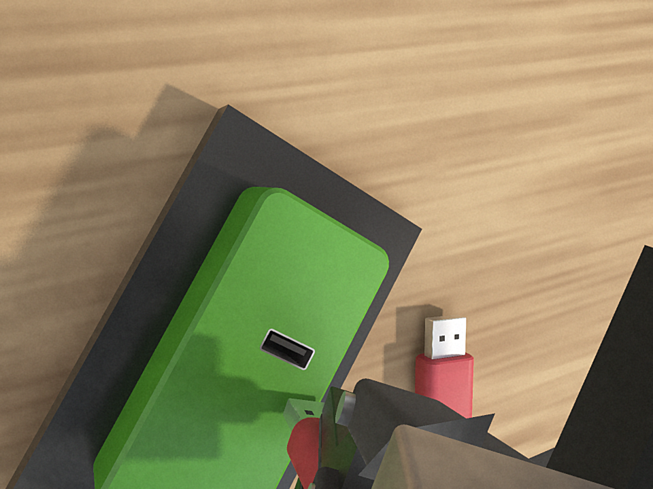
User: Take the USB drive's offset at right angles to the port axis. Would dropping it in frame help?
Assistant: No
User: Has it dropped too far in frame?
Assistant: Yes
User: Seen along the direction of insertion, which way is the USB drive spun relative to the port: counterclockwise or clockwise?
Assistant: It's spun counterclockwise.
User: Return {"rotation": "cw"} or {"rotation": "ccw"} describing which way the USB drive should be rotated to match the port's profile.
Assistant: {"rotation": "cw"}
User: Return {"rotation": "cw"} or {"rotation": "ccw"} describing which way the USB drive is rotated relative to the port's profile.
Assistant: {"rotation": "ccw"}
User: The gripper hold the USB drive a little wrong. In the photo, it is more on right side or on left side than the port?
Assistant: Right side
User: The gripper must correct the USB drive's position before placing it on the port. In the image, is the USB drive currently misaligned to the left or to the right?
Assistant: To the right
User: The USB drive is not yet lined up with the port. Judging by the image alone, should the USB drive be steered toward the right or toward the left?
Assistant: Toward the left
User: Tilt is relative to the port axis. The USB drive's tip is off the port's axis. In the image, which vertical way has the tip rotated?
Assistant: Up
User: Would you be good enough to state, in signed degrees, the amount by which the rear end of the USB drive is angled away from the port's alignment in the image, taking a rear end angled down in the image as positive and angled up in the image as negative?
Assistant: +11°
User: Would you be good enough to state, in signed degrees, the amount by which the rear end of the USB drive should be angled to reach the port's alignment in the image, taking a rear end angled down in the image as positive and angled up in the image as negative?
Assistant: -11°
